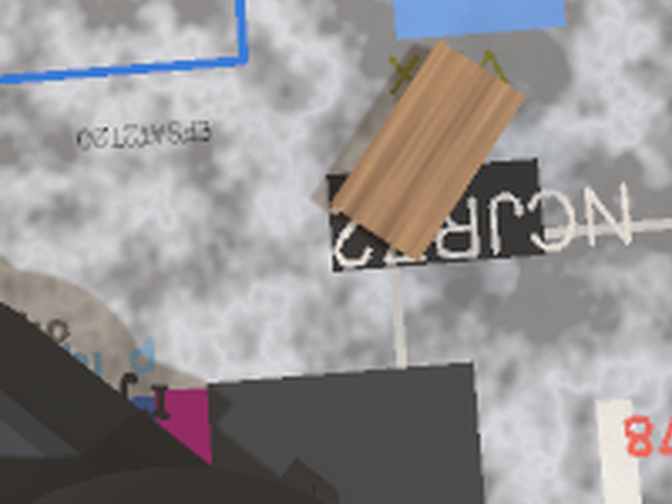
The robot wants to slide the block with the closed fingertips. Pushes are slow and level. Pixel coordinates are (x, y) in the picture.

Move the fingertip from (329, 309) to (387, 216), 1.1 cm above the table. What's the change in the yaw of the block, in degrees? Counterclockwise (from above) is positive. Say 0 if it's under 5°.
0
